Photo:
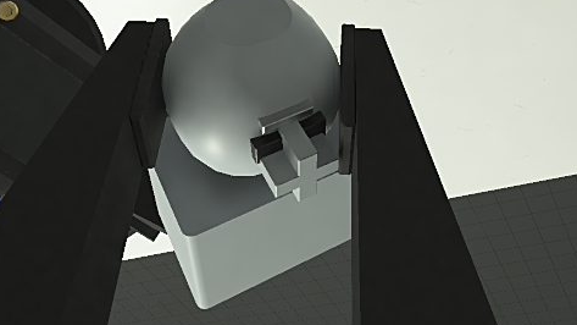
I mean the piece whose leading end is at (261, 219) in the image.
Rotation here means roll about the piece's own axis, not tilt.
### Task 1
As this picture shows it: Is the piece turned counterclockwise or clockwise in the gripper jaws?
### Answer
Counterclockwise
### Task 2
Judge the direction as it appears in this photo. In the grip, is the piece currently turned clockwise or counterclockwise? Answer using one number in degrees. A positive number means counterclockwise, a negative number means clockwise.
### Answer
+30
